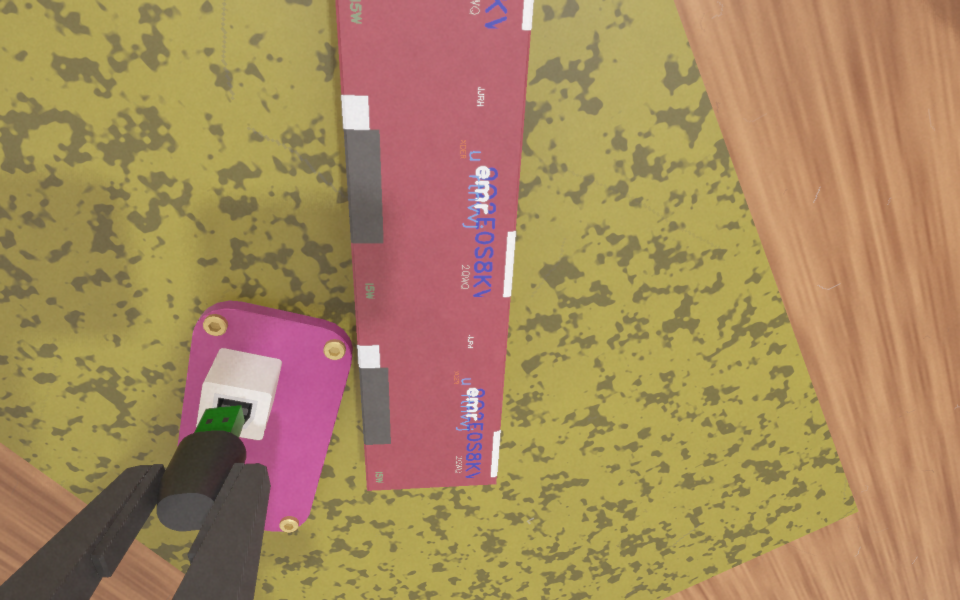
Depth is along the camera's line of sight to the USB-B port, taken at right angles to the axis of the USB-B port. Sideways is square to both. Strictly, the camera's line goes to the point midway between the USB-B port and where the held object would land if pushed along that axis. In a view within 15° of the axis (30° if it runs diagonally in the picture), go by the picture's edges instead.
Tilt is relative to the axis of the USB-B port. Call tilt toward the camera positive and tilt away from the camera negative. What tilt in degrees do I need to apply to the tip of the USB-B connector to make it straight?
+5°
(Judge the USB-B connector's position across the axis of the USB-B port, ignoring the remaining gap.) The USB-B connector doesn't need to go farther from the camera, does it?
Yes, it does.
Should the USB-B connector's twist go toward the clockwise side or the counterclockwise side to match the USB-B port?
clockwise
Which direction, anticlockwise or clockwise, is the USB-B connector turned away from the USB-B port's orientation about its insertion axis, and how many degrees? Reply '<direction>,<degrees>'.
anticlockwise,19
